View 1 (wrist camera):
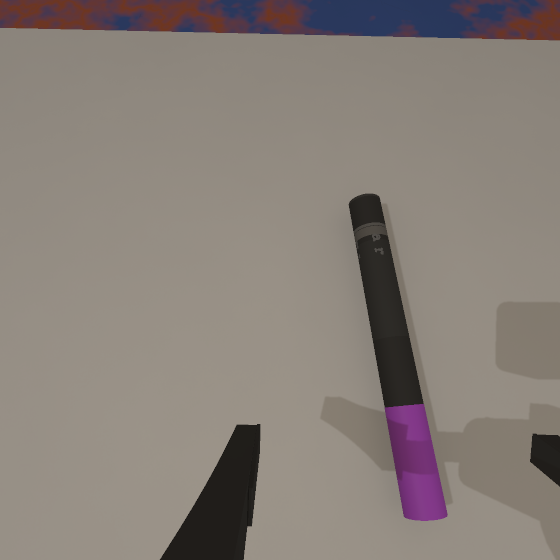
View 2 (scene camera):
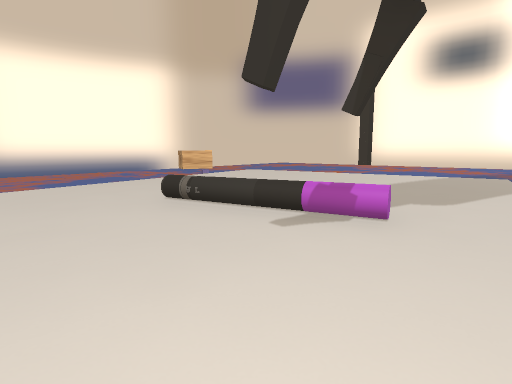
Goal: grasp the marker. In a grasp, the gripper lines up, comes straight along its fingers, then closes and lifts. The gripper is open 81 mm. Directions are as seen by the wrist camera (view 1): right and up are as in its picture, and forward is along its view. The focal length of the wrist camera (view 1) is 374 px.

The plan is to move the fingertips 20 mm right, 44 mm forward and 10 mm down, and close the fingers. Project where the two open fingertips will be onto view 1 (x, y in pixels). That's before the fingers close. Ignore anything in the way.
[313, 418] and [507, 424]

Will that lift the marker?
Yes.

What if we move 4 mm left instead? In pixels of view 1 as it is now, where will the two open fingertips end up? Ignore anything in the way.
[248, 438] and [518, 447]

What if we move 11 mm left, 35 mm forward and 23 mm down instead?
[236, 459] and [442, 465]
